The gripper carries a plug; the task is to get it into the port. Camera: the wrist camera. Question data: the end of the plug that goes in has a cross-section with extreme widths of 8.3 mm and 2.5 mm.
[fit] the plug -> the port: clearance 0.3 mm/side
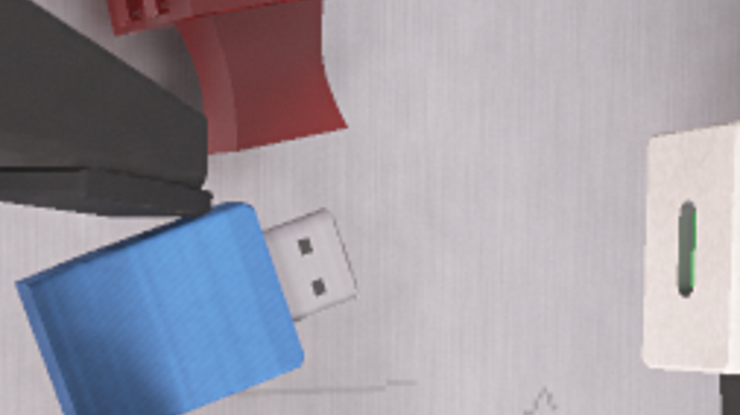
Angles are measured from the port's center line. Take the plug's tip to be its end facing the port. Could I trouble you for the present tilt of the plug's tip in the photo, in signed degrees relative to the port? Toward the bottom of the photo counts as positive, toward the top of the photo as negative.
-22°
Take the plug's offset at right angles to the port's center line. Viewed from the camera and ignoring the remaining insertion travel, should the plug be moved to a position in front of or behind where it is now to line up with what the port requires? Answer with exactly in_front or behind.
in_front
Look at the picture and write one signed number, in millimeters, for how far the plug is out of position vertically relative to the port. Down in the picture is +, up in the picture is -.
+1 mm
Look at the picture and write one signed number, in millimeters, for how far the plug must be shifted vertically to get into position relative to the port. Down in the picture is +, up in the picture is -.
-1 mm
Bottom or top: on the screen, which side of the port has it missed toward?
bottom
